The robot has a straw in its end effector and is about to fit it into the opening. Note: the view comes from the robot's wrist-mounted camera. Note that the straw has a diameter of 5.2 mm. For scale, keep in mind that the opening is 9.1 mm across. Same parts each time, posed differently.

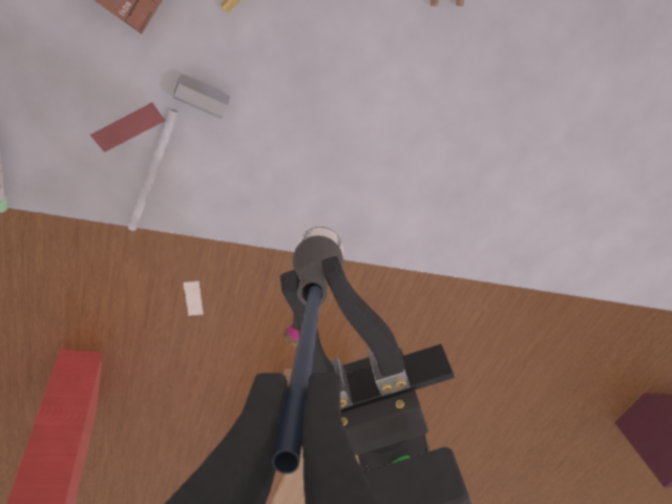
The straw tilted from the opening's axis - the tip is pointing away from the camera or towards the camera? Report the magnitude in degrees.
0°
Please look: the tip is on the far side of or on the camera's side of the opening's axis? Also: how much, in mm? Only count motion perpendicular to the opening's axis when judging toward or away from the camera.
camera's side, 1.2 mm

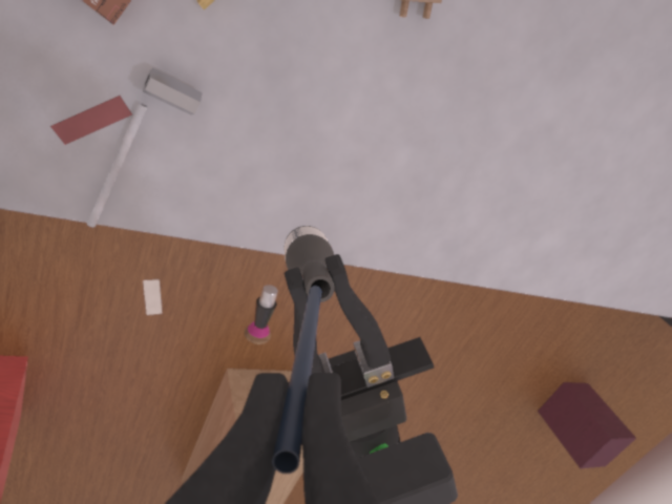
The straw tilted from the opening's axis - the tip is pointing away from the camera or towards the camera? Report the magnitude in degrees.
away, 2°
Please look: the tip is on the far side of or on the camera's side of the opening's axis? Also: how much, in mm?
camera's side, 3.1 mm

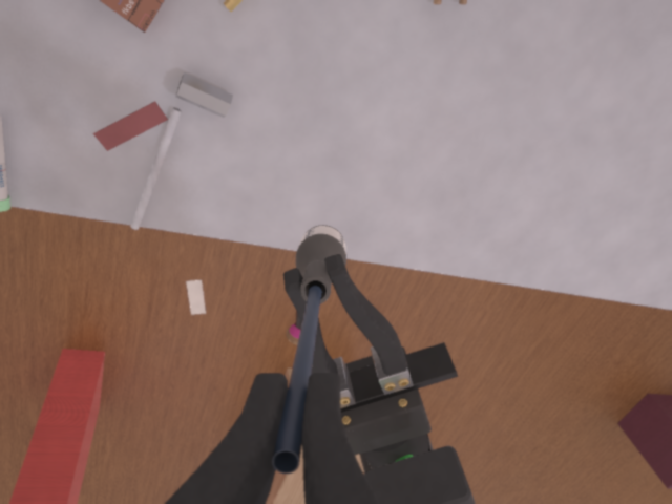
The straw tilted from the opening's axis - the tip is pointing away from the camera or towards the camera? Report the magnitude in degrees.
0°
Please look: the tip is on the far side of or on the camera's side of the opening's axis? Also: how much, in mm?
0.0 mm

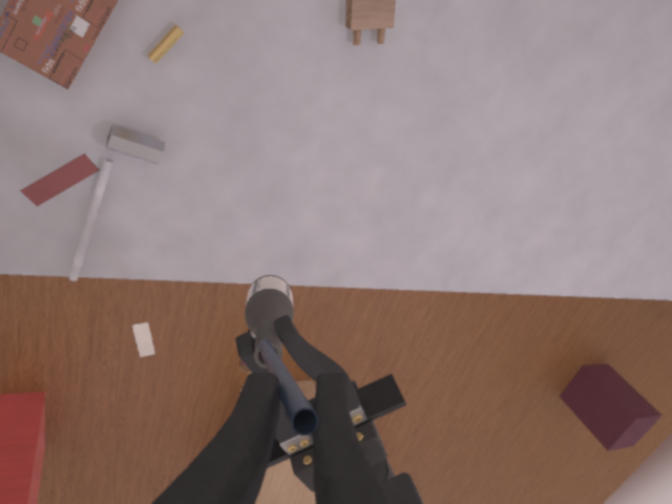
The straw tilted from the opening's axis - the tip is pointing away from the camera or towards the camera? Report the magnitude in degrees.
away, 15°
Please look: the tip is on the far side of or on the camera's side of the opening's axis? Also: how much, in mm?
camera's side, 10.3 mm
